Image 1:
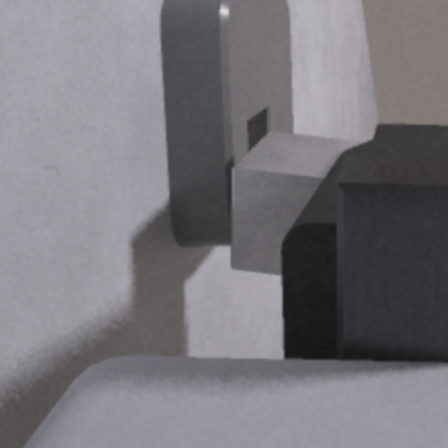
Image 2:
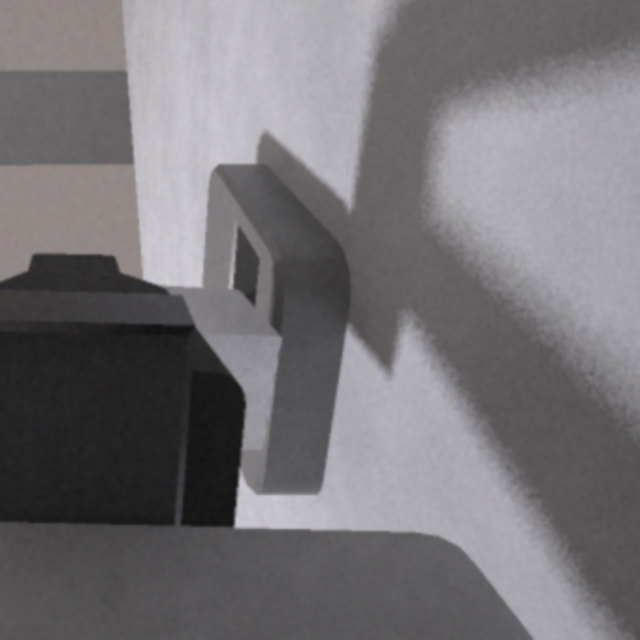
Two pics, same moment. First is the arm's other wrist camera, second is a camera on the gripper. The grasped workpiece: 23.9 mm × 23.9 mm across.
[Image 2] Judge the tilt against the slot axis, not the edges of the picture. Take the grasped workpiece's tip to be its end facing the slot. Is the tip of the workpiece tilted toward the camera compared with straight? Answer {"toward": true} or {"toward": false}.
{"toward": false}
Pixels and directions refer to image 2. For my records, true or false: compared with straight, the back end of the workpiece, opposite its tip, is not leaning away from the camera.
True
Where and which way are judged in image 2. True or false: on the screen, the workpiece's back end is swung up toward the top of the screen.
True
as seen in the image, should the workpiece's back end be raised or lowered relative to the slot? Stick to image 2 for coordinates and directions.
it should be lowered.
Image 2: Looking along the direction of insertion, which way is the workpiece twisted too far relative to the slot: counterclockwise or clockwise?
counterclockwise
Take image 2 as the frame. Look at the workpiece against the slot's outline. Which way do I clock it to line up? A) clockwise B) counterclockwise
A
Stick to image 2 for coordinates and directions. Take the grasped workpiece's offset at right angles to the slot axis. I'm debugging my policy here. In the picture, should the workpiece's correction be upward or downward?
Upward
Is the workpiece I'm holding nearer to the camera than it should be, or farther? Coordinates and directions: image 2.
It's nearer than it should be.
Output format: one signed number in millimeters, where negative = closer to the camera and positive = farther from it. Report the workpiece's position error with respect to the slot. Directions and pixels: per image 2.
-31.7
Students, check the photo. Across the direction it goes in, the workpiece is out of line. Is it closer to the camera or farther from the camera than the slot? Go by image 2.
Closer
